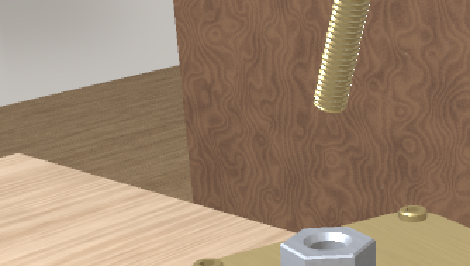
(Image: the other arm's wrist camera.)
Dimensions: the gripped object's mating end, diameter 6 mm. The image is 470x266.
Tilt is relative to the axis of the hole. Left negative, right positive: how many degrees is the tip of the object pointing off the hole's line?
-13°
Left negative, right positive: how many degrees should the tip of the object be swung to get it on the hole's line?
13°
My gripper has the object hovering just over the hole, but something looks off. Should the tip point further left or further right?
Further right.
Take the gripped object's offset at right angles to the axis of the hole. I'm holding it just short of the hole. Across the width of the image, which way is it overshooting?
To the right.
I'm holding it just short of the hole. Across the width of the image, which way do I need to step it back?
To the left.
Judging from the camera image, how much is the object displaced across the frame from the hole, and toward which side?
1 mm toward the right
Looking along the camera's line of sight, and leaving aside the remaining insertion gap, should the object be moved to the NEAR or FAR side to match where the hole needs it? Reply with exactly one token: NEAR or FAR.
NEAR
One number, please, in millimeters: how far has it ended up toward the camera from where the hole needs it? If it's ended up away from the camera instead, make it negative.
-1 mm
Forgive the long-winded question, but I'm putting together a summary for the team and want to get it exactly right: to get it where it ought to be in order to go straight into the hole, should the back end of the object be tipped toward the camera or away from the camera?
Away
